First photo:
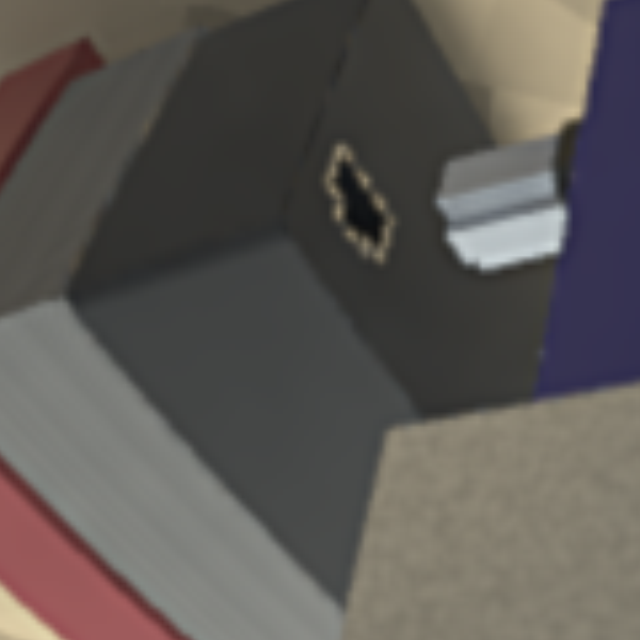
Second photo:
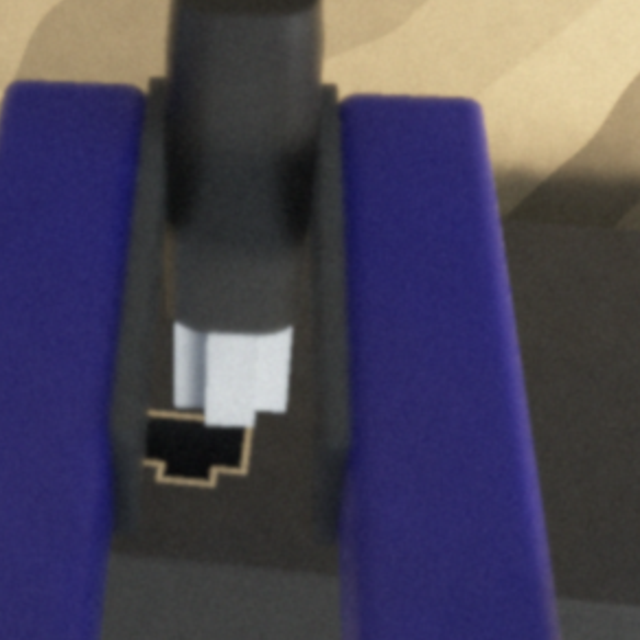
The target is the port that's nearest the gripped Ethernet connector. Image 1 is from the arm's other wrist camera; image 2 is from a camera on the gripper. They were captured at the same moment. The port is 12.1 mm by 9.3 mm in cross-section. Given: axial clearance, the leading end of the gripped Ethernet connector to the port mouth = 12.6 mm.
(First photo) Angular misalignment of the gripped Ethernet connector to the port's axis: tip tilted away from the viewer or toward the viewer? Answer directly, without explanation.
Away
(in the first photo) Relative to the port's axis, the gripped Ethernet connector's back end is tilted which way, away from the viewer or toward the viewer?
Toward
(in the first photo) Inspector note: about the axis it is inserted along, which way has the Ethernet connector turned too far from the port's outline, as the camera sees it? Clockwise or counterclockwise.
counterclockwise
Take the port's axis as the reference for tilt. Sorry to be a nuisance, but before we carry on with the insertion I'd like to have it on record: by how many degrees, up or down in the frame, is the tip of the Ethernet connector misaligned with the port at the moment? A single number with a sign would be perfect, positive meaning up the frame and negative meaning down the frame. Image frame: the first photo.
+3°
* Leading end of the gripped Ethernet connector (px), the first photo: (463, 215)
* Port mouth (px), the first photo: (360, 202)
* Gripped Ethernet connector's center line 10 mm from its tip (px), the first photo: (539, 197)
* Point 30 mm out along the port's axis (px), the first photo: (582, 127)
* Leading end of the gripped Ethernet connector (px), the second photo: (231, 385)
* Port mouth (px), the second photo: (192, 441)
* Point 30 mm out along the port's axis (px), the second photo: (193, 241)
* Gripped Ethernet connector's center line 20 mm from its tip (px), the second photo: (236, 255)
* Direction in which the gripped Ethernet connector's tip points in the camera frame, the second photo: [-0.01, 0.75, 0.66]
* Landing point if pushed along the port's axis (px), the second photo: (228, 465)
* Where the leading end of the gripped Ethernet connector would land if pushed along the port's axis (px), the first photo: (374, 244)
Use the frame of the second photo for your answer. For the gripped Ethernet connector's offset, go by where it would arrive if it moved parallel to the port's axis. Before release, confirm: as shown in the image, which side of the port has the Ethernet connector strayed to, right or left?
Right
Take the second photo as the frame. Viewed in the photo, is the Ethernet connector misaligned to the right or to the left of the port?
Right
